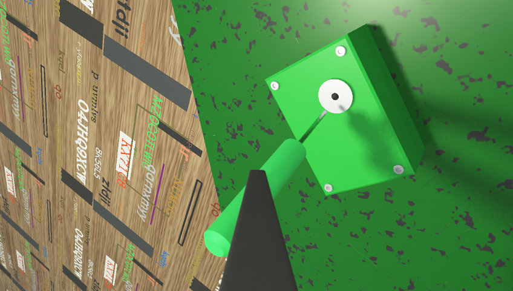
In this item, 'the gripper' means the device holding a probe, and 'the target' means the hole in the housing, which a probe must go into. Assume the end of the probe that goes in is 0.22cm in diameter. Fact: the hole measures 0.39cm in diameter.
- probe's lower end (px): [326, 110]
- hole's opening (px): [335, 96]
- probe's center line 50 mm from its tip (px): [277, 171]
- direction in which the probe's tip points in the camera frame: [0.51, -0.53, 0.68]
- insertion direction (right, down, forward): [0.51, -0.40, 0.76]
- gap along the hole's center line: 10 mm
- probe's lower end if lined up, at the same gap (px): [327, 103]
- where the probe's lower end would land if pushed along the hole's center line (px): [334, 103]
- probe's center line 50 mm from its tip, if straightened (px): [277, 154]
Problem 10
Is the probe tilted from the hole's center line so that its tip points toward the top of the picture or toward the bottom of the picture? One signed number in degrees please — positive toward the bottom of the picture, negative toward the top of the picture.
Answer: -9
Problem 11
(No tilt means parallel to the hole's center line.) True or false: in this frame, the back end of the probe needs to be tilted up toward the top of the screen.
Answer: True
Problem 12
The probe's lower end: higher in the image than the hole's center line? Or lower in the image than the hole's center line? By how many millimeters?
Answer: lower, 4 mm
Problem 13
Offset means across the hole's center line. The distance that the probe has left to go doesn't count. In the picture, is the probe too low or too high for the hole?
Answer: It's too low in the picture.
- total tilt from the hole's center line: 9°
